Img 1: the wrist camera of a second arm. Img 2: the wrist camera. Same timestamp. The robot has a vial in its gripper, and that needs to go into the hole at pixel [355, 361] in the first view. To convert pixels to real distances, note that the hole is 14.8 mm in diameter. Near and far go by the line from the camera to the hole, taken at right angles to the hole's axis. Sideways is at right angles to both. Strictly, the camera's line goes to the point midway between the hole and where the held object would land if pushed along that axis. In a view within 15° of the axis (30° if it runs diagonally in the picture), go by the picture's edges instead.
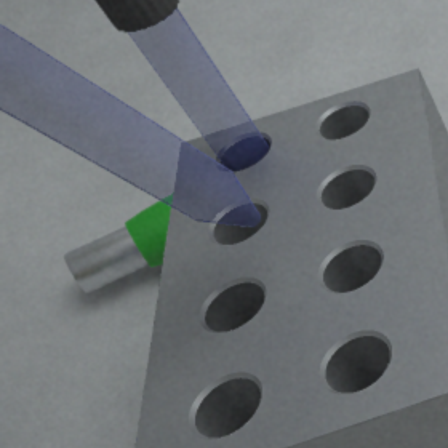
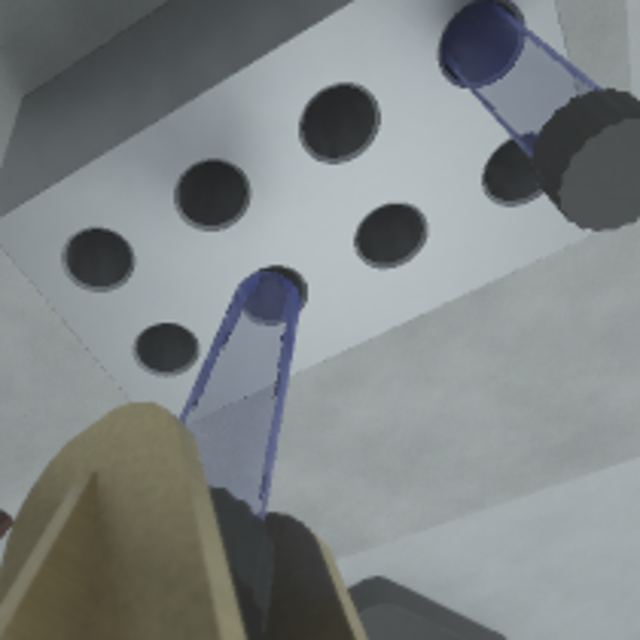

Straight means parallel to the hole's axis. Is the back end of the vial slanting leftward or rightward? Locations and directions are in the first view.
It slants leftward.
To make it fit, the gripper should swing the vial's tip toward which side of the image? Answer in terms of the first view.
Left
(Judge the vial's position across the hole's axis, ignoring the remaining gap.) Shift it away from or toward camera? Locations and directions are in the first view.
Toward
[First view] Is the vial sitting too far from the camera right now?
Yes
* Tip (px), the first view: [255, 220]
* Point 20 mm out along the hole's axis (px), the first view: [316, 307]
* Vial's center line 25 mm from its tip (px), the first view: [160, 163]
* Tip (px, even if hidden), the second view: [271, 288]
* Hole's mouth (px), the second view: [166, 350]
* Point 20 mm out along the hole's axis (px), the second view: [168, 402]
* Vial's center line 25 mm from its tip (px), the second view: [259, 326]
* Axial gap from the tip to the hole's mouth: 19.3 mm
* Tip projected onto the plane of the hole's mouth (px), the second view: [260, 242]
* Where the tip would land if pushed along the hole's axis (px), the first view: [294, 272]
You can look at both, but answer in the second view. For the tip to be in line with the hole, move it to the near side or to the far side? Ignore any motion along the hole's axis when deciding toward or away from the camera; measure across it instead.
Far side
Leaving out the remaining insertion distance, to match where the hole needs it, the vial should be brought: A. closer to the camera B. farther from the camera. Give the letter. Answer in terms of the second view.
B
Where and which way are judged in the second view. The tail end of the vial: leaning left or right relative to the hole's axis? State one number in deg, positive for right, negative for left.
-10.6
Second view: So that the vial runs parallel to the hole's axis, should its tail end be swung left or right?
Right
